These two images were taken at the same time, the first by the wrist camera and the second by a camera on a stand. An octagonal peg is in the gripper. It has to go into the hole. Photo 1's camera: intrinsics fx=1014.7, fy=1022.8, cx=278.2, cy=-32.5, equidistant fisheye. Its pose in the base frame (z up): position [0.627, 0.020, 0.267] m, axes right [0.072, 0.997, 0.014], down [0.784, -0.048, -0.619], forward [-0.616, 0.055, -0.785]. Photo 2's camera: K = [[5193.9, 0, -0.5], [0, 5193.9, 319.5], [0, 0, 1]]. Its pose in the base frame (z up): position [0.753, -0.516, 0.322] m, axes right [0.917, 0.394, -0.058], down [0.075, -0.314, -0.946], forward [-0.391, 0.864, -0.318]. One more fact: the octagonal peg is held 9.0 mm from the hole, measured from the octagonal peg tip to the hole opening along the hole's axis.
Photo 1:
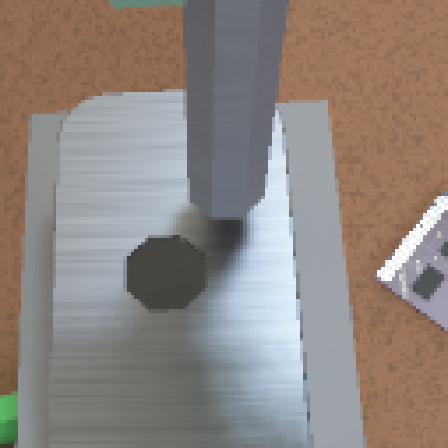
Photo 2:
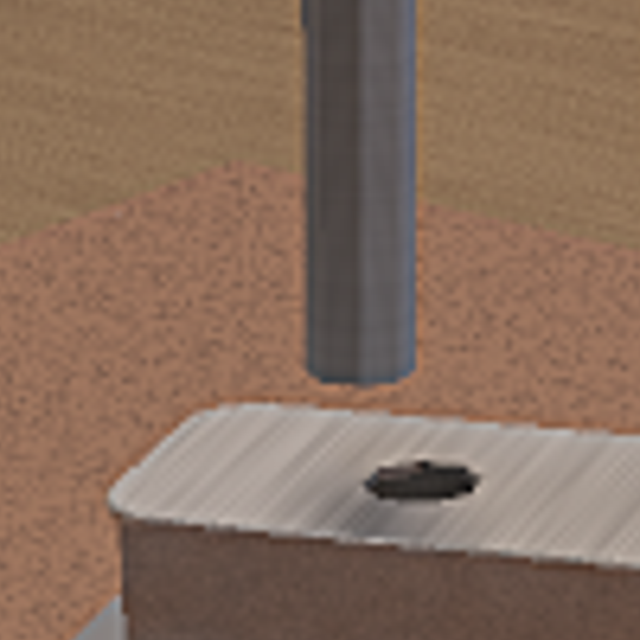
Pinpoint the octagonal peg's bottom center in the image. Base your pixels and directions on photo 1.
(225, 184)
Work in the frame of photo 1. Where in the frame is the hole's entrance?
(165, 272)
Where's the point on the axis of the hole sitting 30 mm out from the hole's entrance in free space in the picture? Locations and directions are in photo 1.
(146, 191)
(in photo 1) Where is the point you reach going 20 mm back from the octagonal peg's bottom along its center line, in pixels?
(228, 123)
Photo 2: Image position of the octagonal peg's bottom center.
(360, 370)
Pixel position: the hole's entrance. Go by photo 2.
(422, 482)
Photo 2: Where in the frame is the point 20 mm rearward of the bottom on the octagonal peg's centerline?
(359, 204)
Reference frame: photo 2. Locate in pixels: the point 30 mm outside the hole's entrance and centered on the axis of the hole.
(413, 232)
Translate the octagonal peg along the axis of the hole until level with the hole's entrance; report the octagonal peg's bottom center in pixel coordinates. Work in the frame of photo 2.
(362, 443)
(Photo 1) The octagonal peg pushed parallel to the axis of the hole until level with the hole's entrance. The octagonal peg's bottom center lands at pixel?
(227, 208)
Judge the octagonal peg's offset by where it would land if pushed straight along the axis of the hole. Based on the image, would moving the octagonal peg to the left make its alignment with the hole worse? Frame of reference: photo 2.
Yes
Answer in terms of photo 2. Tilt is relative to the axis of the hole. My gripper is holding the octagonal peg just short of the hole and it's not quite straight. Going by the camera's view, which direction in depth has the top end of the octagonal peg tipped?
Away from the camera
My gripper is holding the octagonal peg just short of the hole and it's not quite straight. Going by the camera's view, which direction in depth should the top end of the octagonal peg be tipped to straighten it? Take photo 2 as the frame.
Toward the camera
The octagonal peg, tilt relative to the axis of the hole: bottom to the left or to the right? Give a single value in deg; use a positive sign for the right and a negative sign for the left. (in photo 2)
-2
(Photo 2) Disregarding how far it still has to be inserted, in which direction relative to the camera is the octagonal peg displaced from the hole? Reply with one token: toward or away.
away
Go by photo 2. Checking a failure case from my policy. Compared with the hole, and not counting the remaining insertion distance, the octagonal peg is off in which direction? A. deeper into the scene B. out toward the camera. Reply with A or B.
A
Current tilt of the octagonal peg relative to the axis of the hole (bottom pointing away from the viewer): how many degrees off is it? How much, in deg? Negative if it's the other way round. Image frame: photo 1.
1
